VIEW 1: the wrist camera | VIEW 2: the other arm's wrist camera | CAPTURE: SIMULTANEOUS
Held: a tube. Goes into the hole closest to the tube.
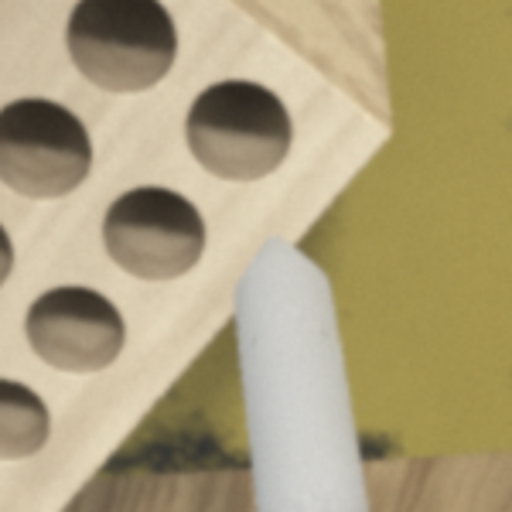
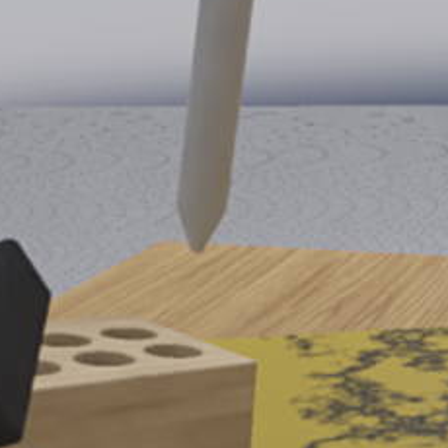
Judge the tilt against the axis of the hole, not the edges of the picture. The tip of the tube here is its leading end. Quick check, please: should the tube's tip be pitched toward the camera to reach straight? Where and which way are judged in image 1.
No

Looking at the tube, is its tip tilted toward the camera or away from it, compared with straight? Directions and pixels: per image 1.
toward

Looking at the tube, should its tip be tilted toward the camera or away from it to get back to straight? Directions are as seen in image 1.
away

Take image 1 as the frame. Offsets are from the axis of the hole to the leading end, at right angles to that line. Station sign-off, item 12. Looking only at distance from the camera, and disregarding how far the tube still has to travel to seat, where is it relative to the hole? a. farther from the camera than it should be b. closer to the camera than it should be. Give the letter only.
a

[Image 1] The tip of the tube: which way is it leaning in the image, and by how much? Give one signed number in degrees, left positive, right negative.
6°

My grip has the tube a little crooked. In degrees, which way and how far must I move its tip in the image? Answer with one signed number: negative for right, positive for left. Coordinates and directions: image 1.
-6°

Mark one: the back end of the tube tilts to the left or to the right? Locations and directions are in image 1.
right

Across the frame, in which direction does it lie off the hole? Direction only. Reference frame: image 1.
right
